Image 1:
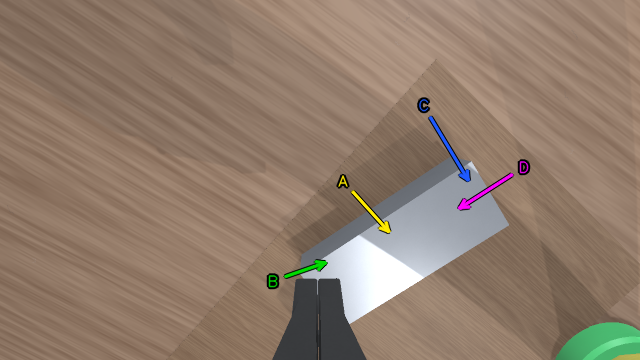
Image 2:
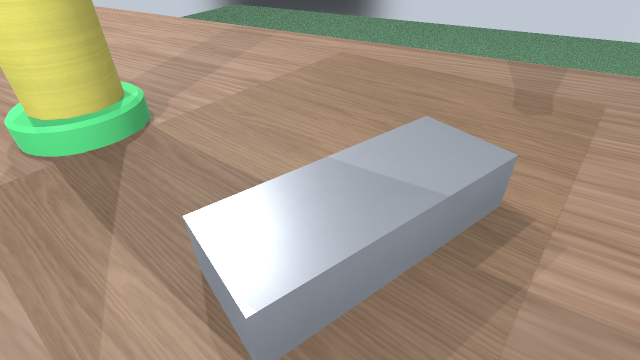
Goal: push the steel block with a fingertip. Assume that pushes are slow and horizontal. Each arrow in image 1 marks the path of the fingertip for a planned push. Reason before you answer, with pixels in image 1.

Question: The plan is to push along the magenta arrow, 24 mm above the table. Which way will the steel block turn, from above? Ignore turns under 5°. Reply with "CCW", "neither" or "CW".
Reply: Center of mass: [397, 240]
Path: [511, 174] to [460, 207]
The line of the push goes through the center of mass.
That leaves almost no lever to turn it.
Answer: neither
